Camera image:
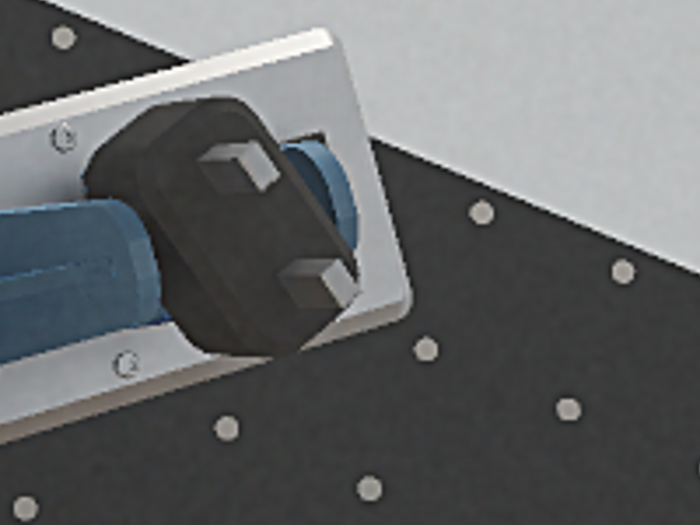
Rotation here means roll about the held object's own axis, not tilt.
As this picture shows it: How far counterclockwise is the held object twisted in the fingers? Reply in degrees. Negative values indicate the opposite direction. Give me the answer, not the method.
22
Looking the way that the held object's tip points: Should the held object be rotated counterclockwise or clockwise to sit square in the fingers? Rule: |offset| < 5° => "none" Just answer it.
counterclockwise
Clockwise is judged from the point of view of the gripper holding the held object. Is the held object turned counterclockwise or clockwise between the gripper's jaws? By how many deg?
clockwise, 22°
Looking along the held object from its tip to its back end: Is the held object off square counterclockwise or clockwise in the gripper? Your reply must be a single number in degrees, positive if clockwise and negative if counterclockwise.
-22
